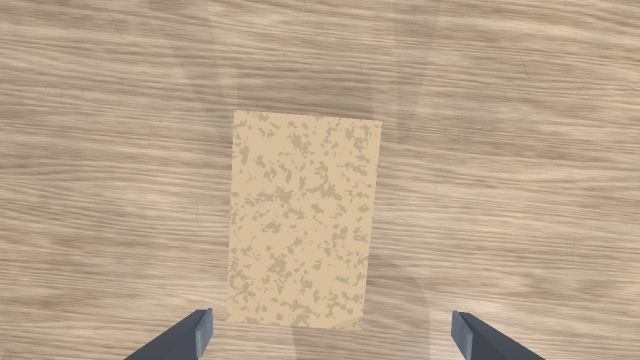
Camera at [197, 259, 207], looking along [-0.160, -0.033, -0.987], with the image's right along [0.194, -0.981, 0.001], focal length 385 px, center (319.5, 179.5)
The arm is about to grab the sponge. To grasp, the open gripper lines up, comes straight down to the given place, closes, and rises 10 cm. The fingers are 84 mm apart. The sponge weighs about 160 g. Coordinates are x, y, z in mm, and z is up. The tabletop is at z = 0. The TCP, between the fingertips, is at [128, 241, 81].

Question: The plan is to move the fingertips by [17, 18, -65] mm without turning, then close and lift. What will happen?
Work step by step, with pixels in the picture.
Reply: Open fingertips: [218, 216] and [383, 218]
Their height above the table: 16 mm
Way in: clear.
The fingers overlap it by 13 mm from their tips.
Width at the pads: 67 mm
Once gripped, the pads press on it head-on.
Weight: about 160 g
Center of mass: [302, 217], 0 mm horizontally from the middle of where it's gripped
The pads can hold that.
Answer: It's held firmly, and lifts cleanly.
